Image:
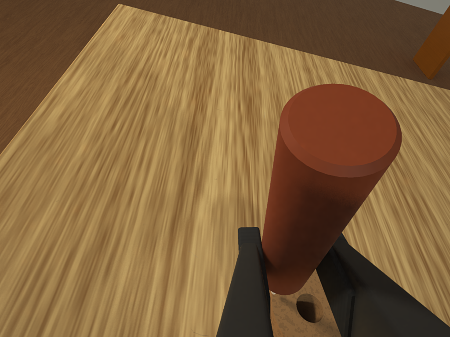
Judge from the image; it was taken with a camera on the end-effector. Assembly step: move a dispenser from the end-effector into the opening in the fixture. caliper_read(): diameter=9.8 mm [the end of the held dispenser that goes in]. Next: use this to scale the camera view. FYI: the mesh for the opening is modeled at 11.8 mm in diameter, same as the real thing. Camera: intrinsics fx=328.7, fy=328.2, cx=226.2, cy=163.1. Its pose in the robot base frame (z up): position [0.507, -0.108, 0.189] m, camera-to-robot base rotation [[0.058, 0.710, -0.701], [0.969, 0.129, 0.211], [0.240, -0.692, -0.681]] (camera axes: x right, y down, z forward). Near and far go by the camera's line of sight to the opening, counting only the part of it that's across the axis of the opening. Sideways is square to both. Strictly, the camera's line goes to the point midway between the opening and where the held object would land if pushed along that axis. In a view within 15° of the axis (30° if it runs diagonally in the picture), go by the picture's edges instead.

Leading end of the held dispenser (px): [273, 291]
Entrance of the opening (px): [309, 307]
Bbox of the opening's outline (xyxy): [296, 293, 323, 322]
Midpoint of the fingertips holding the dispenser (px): [287, 246]
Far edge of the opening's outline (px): [317, 298]
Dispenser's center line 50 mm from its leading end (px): [288, 254]
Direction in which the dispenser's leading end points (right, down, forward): [0.04, 0.53, 0.84]
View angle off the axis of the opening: 35 degrees
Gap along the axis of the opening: 3.0 mm
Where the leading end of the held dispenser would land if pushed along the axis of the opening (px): [271, 294]
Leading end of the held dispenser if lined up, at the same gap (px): [312, 304]

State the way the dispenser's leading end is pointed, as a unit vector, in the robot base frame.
[-0.21, 0.29, -0.93]

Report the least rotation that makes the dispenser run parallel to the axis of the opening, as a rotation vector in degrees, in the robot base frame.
[-17, -12, 0]

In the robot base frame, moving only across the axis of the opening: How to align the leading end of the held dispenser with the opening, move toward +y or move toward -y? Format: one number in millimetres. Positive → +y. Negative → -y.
16.0

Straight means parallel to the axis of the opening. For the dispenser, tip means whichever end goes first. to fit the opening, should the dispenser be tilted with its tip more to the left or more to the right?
left

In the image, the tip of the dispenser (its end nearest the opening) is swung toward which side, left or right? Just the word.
right

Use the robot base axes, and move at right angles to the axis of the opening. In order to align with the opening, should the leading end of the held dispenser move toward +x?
Yes

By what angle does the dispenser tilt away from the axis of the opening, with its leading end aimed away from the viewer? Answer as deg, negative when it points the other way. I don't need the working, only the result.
21

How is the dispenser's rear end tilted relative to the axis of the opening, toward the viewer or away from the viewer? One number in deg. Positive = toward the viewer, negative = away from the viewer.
21

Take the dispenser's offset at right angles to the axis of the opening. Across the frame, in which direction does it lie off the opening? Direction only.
left
